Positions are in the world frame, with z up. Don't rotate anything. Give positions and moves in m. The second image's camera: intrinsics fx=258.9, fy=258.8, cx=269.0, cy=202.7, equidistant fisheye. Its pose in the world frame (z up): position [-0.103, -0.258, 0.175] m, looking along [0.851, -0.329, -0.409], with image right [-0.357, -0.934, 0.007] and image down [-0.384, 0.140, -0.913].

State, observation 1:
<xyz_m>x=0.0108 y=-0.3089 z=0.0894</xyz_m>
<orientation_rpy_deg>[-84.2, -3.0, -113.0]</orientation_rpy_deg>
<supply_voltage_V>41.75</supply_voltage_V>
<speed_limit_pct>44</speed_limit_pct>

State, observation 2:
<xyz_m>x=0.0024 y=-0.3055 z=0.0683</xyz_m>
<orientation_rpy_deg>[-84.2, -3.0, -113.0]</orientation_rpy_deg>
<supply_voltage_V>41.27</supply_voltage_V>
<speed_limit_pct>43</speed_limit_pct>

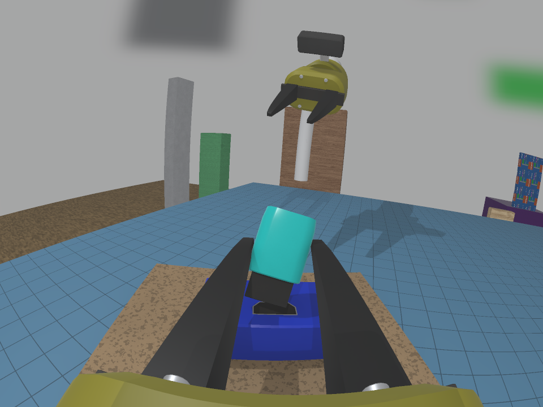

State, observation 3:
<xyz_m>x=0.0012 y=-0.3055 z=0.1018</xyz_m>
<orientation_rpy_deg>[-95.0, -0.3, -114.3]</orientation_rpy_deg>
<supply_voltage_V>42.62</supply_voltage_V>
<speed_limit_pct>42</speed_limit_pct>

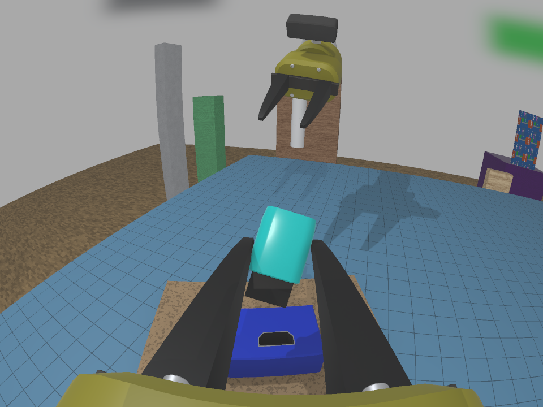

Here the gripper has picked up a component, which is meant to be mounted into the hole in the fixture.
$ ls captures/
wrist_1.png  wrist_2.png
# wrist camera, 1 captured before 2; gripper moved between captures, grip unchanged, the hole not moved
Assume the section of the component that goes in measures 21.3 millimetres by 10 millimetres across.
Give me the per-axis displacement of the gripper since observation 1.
x=-0.0096 y=0.0034 z=0.0124
